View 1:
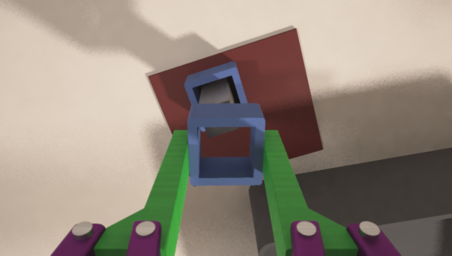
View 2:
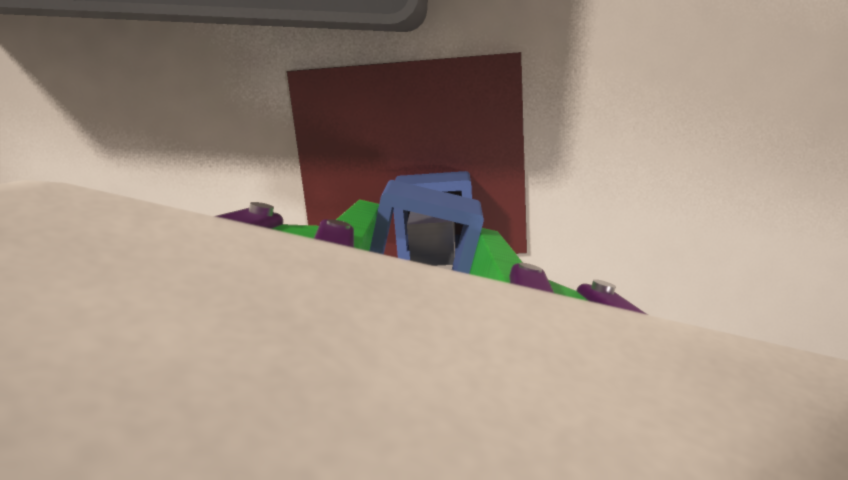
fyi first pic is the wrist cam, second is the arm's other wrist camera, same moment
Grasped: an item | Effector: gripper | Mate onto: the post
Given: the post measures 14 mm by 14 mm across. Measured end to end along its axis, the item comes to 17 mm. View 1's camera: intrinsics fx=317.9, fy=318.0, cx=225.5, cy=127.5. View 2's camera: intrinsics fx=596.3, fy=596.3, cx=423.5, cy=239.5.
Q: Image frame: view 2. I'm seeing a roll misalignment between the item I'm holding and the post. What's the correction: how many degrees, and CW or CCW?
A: 18° CCW
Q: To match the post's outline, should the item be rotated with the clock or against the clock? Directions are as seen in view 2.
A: against
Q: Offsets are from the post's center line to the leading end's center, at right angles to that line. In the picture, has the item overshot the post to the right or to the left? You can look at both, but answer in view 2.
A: It has overshot to the left.
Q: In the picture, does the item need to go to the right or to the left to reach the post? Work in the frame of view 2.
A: It needs to go to the right.
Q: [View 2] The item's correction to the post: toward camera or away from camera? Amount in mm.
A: Away from camera, 4.9 mm.
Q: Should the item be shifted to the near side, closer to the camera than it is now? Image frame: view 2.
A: No
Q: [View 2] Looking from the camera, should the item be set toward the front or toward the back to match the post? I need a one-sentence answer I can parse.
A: It should be set toward the back.
